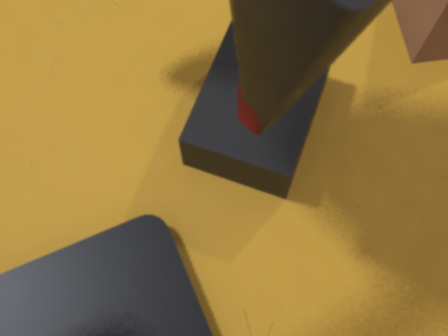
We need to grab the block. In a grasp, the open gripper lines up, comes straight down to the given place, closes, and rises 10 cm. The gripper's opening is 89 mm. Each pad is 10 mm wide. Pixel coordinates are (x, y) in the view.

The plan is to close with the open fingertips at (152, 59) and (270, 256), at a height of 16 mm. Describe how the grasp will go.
A finger catches its edge, and pushes it aside.
